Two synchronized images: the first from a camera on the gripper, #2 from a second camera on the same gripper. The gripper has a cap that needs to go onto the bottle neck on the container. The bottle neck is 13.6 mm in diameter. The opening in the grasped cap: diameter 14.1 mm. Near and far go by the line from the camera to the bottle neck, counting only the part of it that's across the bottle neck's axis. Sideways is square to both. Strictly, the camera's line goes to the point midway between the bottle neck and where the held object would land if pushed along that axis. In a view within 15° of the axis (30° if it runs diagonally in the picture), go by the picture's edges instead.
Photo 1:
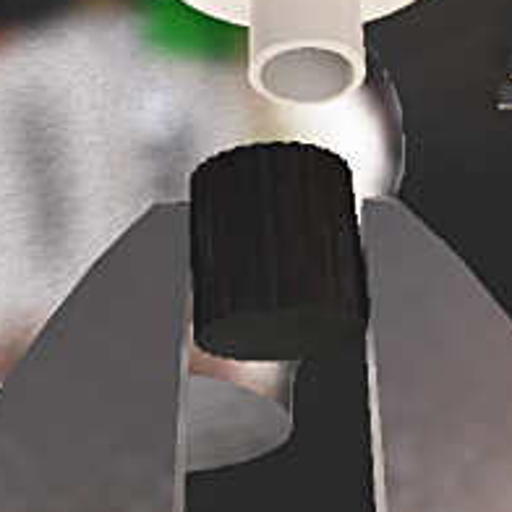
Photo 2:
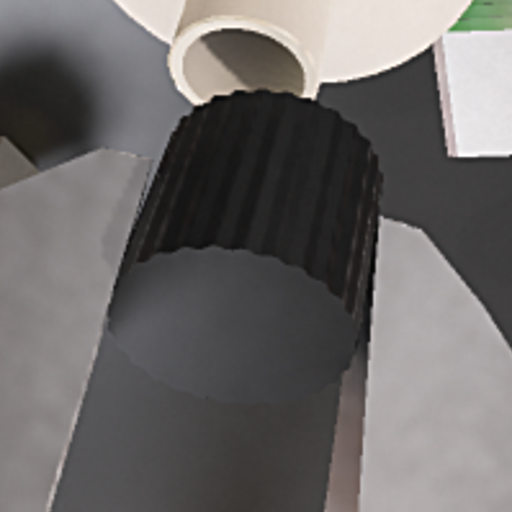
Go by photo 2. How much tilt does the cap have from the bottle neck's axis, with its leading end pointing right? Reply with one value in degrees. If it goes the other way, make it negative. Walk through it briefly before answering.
Leading end at (276, 172)
10 mm back along its center line: (253, 257)
If it were straight, that would be at (259, 265)
The difference has a component of 6.9 px left
At about 13.19 px/mm, that's 6.9 / 13.19 = 0.5 mm
Its back end leans asin(0.5 / 10) = 3° that way, so its leading end points right
=> 3
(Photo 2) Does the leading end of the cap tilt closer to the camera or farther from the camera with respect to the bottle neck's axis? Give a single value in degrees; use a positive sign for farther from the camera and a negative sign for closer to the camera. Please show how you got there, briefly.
If it were straight, the cap would be seen about 48° from end-on
It's seen about 44° from end-on
Its back end leans 48 - 44 = 4° closer to the camera, so its leading end points farther from the camera
=> 4
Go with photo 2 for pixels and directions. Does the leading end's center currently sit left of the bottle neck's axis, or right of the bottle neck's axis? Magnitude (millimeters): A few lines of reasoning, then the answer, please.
Leading end at (276, 172), bottle neck at (244, 75)
Gap along the axis ≈ 12.5 mm
Pushed straight on, it lands at (295, 74)
Its miss has a component of 50.0 px right
Scale that way ≈ 11.2 px/mm
Offset = 50.0 / 11.2 = 4.5 mm
=> Right, 4.5 mm
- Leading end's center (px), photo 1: (270, 178)
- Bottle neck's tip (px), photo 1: (307, 75)
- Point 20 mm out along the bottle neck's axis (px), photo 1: (312, 232)
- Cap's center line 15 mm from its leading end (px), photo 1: (280, 311)
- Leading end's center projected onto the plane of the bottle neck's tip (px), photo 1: (270, 85)
